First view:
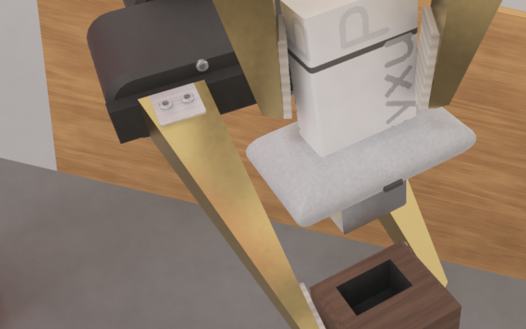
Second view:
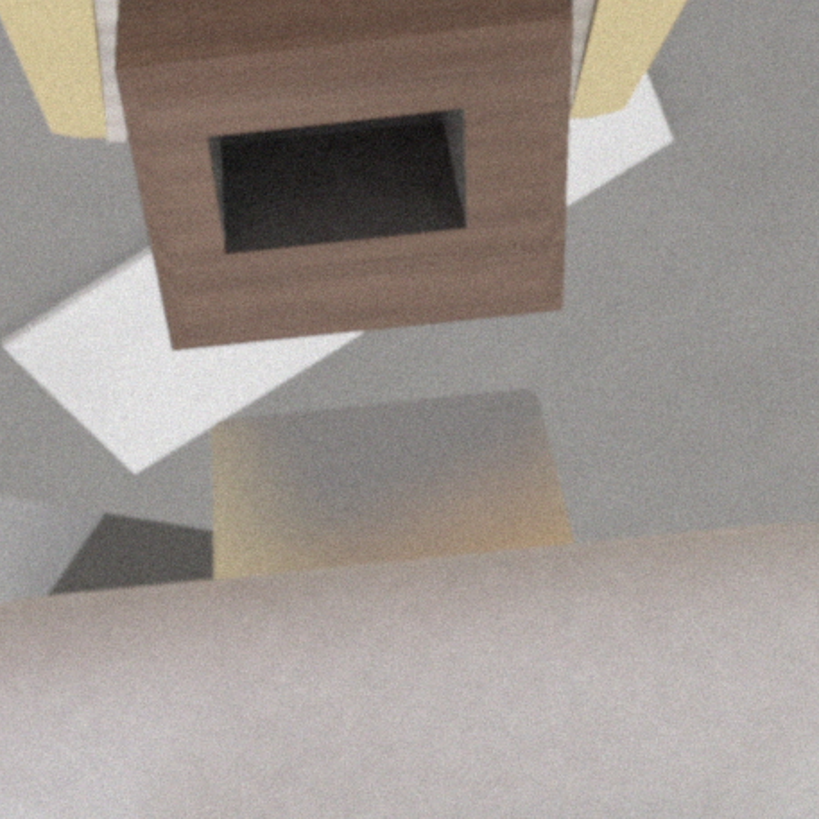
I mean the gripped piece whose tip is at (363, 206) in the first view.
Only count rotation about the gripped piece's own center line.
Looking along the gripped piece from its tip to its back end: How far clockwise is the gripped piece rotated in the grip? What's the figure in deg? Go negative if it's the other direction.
+25
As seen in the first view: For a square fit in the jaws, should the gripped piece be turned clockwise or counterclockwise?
clockwise
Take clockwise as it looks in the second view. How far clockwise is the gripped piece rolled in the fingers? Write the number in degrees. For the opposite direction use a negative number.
-25
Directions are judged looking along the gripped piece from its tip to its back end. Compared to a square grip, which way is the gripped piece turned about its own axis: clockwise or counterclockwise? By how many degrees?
clockwise, 25°
